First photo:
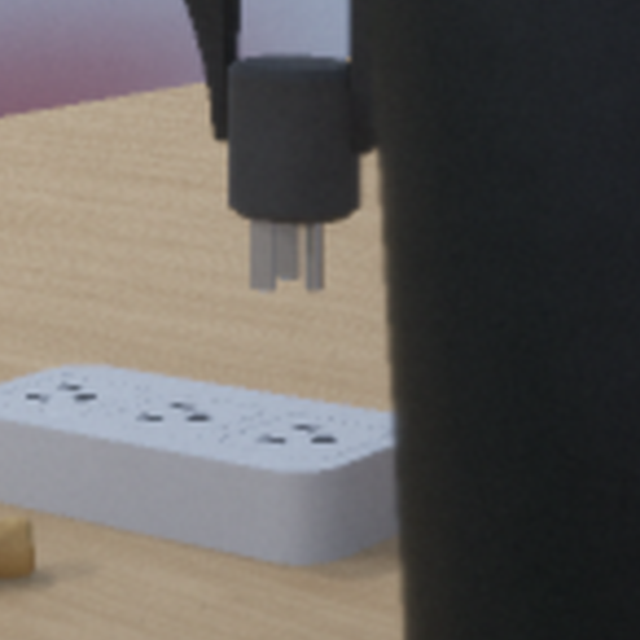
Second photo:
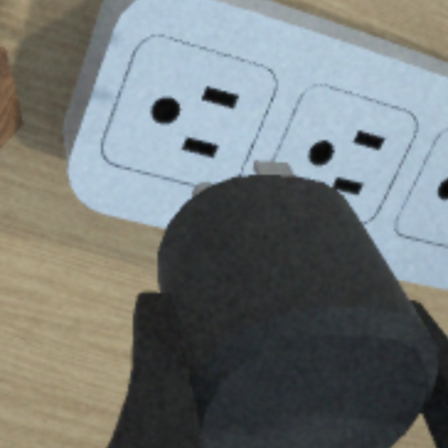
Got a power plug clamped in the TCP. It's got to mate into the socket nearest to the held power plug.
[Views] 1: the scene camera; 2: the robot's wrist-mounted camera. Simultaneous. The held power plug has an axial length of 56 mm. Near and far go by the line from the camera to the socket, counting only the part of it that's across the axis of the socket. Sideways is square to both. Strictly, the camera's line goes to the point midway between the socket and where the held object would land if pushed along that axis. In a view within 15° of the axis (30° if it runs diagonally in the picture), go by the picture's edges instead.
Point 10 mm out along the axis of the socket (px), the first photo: (303, 396)
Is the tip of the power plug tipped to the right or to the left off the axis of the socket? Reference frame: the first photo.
Left
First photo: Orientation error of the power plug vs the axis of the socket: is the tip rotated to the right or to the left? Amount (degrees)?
Left, 3 deg
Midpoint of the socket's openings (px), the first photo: (305, 436)
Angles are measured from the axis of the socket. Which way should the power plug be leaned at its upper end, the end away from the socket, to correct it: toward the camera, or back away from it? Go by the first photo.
Back away from it
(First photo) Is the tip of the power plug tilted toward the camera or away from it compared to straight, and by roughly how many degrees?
Away from the camera, 2°
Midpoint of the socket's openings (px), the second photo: (189, 117)
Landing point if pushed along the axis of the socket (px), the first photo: (300, 437)
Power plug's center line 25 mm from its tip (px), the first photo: (293, 187)
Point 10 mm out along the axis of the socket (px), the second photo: (199, 136)
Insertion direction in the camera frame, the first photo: [0.05, 1.00, 0.05]
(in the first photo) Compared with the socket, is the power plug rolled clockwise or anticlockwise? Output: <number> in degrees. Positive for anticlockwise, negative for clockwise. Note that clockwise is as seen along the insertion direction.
12
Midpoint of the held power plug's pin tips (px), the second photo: (235, 194)
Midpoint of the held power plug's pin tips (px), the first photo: (293, 287)
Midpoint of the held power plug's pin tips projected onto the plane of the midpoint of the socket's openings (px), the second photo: (193, 112)
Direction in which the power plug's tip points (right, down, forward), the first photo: [0.00, 1.00, 0.08]
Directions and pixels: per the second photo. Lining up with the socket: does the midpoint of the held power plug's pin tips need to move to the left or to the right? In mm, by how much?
Left, 1.3 mm
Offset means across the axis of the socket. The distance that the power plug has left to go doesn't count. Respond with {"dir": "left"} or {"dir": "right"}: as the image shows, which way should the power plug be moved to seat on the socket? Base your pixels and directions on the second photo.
{"dir": "left"}
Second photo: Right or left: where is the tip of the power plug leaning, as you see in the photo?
right
